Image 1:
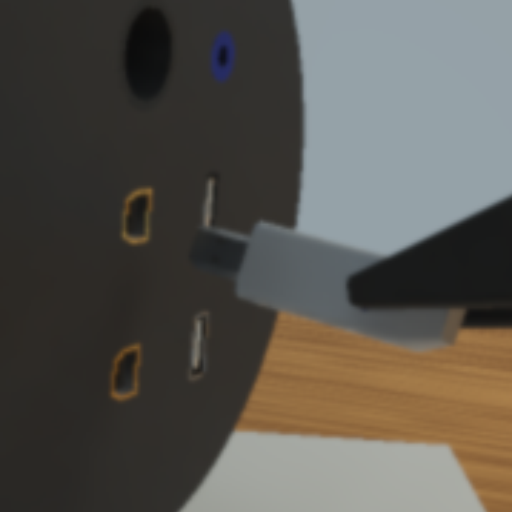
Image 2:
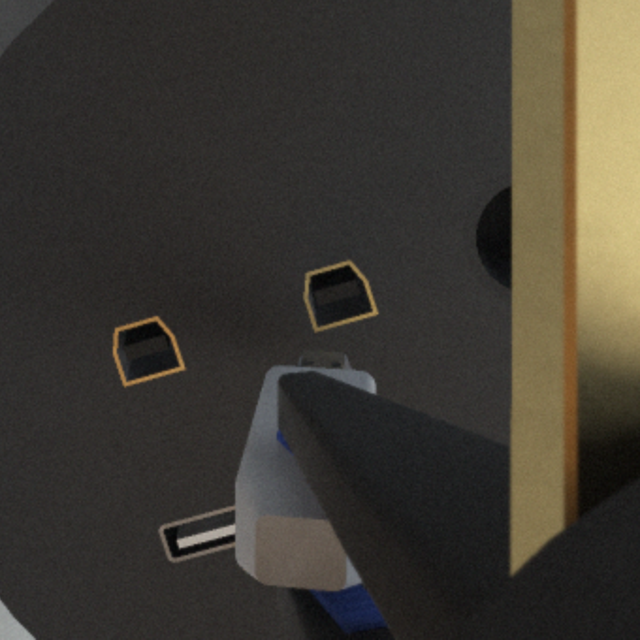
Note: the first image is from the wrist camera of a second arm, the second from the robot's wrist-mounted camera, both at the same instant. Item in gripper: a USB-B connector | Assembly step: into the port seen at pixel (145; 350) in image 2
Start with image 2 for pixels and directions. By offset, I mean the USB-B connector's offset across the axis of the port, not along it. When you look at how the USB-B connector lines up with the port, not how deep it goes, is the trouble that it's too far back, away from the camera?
No
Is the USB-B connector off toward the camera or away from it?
toward
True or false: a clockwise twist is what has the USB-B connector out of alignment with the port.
True
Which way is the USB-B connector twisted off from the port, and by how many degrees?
Clockwise, 18°
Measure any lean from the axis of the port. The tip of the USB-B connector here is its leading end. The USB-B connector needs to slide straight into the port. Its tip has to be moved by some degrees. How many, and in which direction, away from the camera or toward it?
6 degrees, toward the camera.
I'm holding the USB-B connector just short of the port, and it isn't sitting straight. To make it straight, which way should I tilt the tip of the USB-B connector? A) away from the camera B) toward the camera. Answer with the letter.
B
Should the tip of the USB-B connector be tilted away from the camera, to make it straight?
No
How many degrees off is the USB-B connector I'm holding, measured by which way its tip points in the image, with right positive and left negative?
6°
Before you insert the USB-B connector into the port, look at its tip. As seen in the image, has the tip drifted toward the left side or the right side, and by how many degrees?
The right side, 6 degrees
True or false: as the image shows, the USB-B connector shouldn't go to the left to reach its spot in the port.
False
